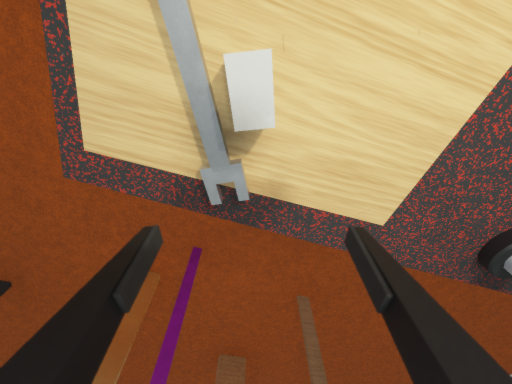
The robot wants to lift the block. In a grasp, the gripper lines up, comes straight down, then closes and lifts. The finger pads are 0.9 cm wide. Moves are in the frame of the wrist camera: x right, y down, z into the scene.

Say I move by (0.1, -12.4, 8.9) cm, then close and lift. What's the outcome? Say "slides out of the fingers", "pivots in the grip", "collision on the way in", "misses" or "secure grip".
secure grip
